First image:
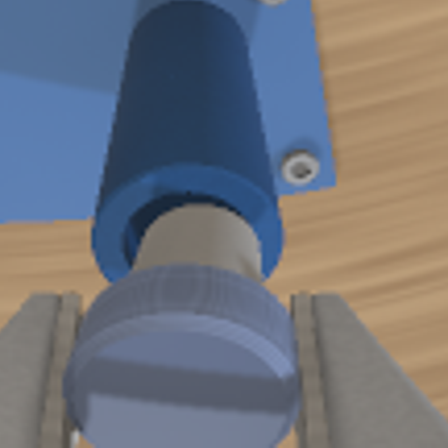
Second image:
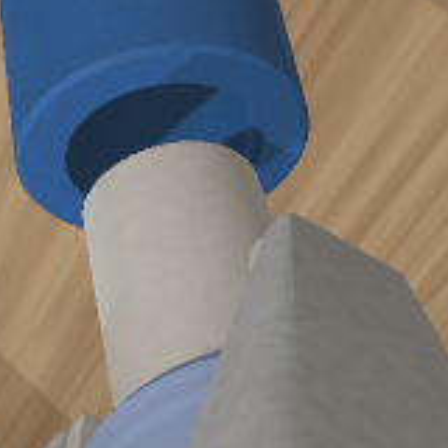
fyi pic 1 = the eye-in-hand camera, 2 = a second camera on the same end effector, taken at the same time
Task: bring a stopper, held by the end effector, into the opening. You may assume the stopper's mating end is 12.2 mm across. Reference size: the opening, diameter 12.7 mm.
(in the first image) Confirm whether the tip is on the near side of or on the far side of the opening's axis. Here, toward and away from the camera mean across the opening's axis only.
Near side
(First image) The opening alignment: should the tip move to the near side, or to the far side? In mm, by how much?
1 mm to the far side
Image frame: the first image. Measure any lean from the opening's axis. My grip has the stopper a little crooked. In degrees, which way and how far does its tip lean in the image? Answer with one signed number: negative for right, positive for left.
-4°
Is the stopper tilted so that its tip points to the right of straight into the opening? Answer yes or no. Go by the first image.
yes
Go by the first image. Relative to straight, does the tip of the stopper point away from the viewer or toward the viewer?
away
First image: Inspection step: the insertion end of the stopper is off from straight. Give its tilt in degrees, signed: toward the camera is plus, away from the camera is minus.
-2°
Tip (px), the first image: (200, 252)
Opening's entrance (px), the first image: (187, 243)
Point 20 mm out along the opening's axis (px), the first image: (186, 355)
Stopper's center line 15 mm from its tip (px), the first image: (190, 331)
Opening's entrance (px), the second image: (166, 151)
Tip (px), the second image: (171, 202)
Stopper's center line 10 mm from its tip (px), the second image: (207, 330)
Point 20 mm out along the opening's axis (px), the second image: (217, 428)
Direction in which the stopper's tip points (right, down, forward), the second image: [-0.29, -0.71, 0.64]
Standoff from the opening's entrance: 3 mm
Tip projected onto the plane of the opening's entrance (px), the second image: (165, 165)
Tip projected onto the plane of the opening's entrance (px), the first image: (200, 238)
